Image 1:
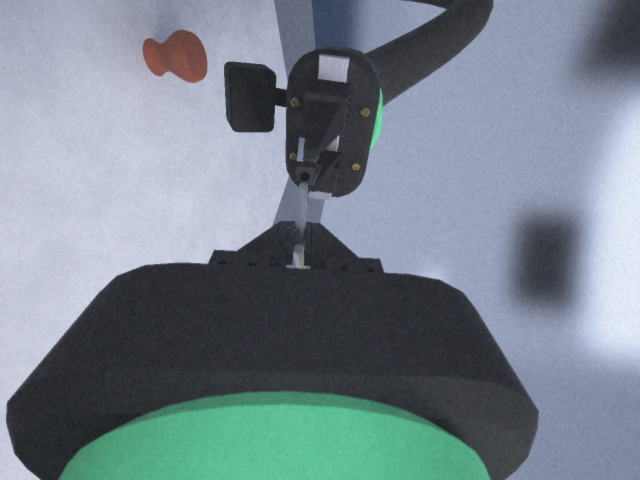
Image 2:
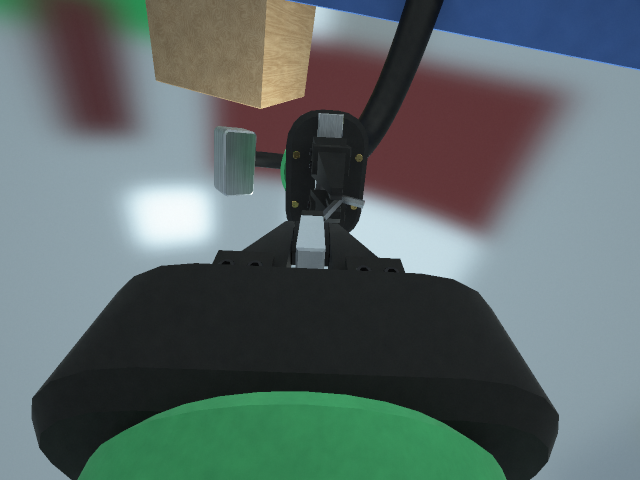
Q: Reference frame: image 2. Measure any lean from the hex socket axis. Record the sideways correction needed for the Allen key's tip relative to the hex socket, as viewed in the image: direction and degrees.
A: Right, 18°

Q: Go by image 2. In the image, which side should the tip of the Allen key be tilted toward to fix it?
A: Right

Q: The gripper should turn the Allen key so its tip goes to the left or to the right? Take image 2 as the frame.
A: So the tip goes to the right.

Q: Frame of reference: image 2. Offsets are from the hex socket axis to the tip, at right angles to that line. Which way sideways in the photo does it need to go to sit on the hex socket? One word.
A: left
